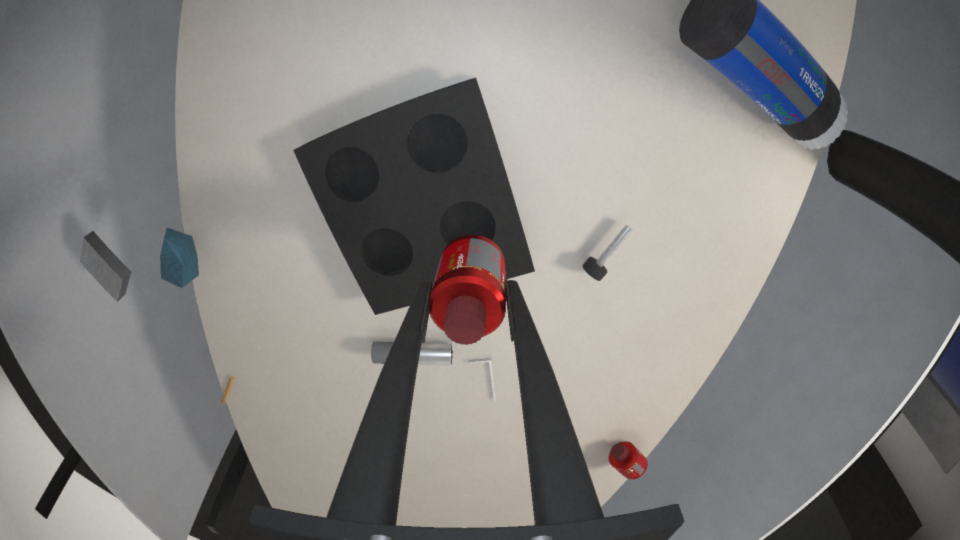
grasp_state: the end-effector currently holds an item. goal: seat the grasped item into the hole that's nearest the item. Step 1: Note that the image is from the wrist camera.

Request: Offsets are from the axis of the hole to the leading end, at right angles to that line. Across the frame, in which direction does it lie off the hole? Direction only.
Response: right
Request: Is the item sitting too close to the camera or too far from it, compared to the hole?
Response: Too far
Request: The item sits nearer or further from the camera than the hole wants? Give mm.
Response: Further, 1.7 mm.
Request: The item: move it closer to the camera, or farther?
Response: Closer
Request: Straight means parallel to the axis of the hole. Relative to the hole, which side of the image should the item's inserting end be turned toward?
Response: Left
